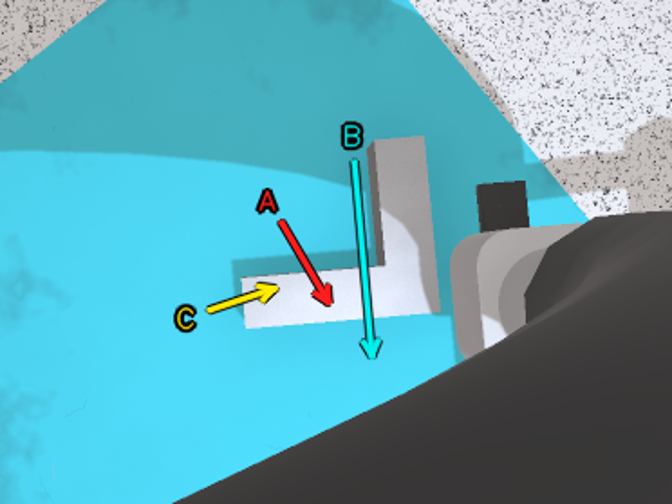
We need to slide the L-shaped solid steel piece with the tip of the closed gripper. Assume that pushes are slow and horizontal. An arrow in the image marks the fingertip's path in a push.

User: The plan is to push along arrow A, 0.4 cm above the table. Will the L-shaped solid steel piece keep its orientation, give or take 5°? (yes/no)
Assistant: no
